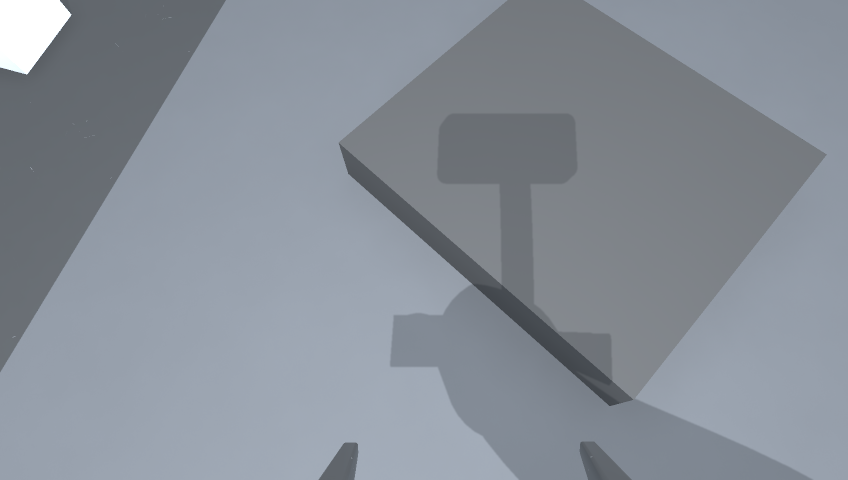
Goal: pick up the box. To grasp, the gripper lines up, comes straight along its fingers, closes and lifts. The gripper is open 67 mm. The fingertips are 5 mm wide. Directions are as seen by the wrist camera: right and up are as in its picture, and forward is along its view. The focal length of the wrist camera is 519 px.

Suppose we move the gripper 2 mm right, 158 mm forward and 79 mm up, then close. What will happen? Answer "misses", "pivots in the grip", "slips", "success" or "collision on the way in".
collision on the way in
